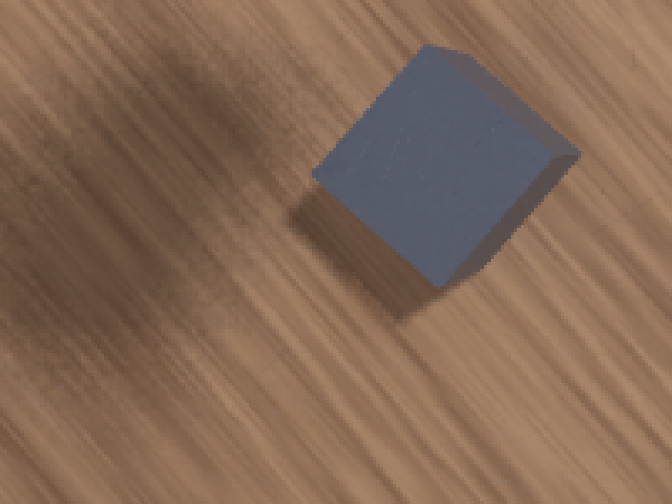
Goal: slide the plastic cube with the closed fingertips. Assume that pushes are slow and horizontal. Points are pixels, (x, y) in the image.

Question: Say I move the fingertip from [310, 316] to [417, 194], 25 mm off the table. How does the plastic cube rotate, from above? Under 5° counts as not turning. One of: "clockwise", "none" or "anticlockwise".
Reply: none
